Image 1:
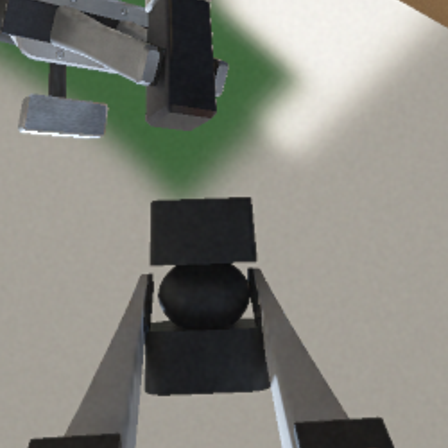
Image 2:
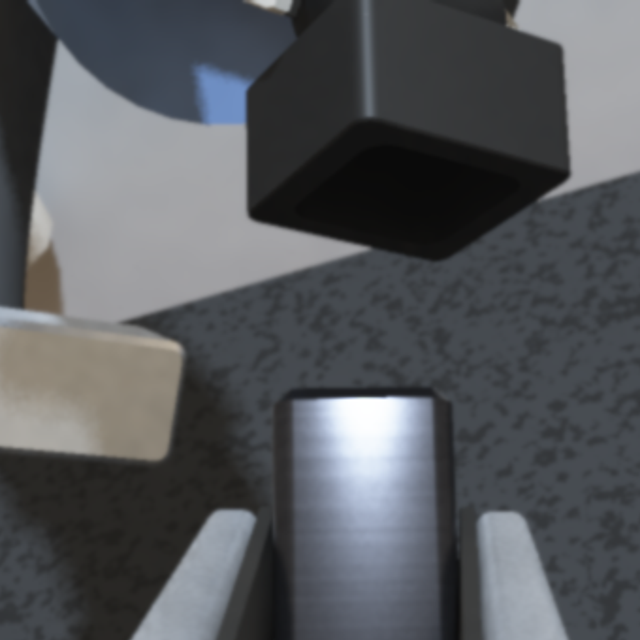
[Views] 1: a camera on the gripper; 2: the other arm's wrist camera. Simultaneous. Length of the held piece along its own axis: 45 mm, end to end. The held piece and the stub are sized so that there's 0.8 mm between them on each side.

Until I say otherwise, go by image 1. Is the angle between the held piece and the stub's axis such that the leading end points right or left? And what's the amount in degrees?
0.3 degrees right

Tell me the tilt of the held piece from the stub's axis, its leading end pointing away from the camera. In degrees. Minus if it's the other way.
0.1

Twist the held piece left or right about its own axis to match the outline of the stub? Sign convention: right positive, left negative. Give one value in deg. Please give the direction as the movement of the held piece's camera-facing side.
29.8

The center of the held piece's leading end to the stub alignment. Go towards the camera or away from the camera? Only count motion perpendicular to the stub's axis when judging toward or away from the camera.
Towards

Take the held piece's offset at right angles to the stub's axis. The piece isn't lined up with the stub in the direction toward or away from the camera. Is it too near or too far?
Too far
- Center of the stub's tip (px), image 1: (180, 122)
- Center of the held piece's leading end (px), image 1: (201, 205)
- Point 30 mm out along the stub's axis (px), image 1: (182, 214)
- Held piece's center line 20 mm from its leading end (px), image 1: (203, 275)
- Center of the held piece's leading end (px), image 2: (406, 198)
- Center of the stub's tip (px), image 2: (361, 410)
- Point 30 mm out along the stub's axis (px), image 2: (356, 172)
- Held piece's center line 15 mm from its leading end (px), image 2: (401, 85)
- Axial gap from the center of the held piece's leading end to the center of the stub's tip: 27 mm
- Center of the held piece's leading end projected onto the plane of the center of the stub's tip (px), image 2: (412, 413)
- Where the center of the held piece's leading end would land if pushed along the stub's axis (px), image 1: (197, 123)

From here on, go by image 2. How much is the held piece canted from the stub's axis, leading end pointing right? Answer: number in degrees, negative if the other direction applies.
0.3

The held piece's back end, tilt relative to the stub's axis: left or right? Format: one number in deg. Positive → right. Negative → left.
-0.3
